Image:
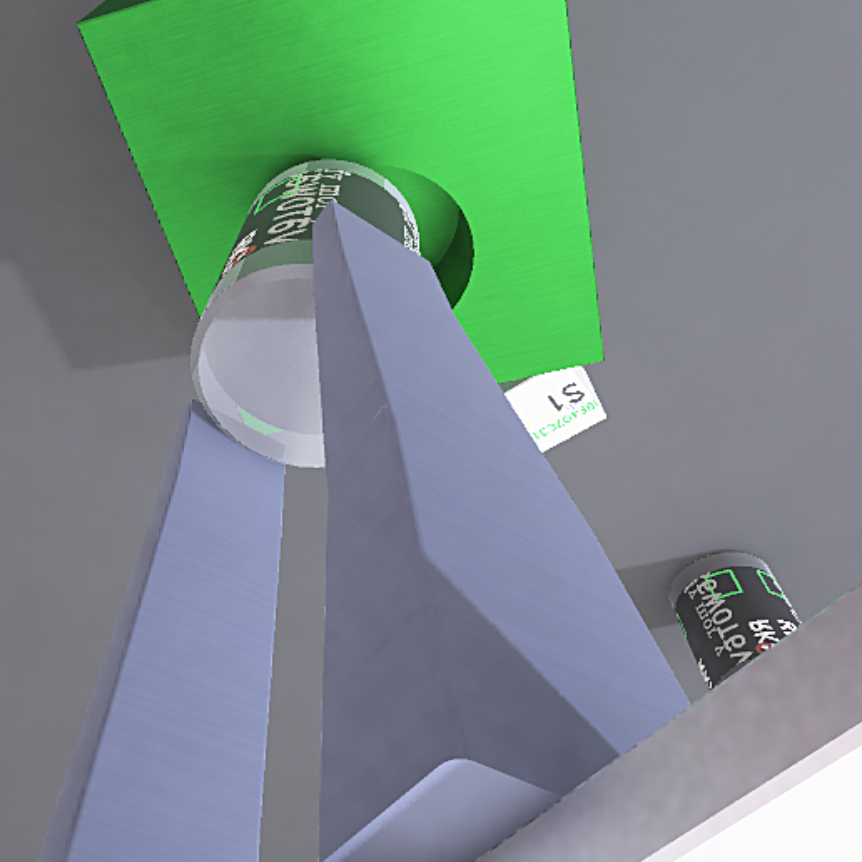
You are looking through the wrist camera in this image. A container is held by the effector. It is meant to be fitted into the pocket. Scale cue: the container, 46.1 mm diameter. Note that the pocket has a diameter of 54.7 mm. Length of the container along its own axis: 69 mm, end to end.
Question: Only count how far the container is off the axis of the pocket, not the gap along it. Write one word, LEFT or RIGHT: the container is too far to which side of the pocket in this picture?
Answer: LEFT

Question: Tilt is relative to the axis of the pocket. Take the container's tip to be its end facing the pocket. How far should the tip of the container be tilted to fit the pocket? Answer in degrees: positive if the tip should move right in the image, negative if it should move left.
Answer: -4.1°

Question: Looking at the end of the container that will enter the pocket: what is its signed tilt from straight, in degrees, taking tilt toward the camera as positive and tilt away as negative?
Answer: -3.2°

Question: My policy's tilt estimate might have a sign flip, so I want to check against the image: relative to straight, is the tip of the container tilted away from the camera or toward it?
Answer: The tip is tilted away from the camera.

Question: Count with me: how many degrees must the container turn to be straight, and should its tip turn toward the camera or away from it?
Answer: 3.2 degrees, toward the camera.

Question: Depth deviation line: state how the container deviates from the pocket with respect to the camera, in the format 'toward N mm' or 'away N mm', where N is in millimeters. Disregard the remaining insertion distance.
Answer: toward 9 mm
